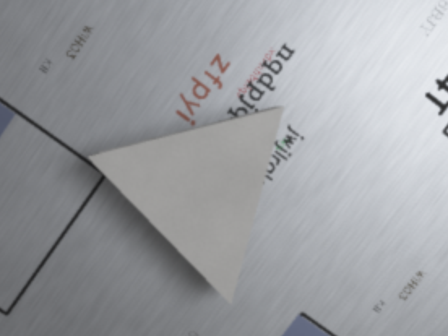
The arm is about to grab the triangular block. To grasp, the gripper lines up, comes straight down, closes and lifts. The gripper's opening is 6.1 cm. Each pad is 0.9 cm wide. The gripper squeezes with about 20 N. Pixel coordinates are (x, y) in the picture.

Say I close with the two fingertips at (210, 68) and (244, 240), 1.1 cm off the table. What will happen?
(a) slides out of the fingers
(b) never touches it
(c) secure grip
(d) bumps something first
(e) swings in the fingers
d
